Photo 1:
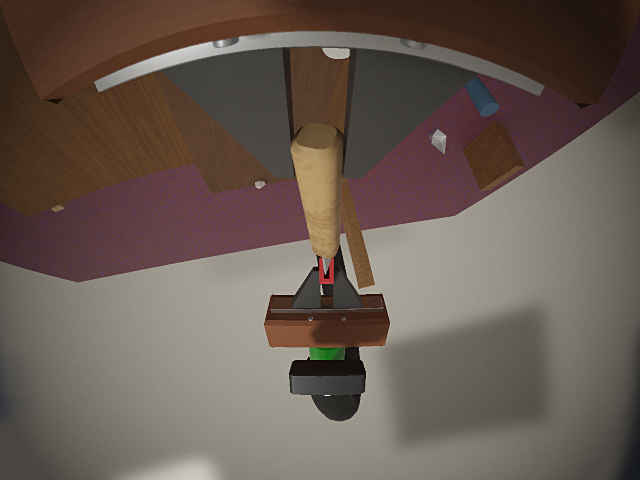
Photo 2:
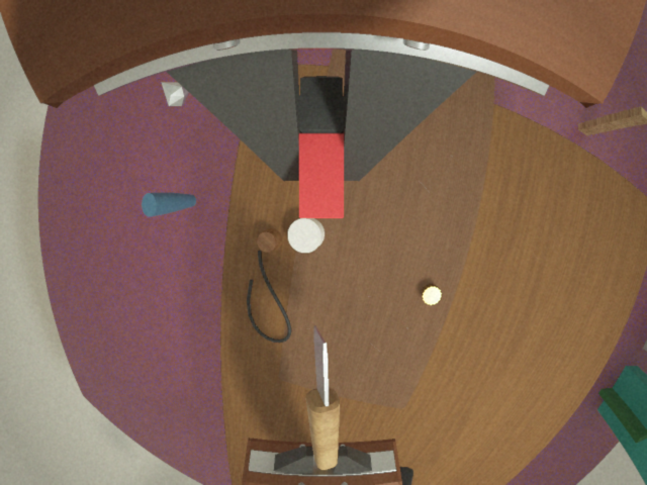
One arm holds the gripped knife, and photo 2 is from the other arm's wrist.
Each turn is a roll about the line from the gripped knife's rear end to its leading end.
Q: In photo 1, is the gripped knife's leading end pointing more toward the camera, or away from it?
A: Away
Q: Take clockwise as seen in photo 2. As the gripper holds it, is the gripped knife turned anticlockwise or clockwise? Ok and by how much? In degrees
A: Anticlockwise, 19.0 deg
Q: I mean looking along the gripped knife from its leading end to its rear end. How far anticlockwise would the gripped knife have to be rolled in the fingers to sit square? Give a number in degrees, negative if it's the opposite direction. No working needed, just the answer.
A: -19.0
